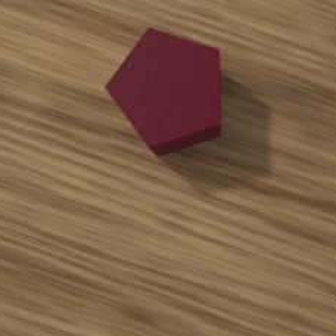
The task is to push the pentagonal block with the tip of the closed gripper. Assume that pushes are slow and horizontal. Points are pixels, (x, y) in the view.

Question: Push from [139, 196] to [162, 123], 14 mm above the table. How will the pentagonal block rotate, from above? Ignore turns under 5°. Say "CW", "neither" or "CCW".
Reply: neither
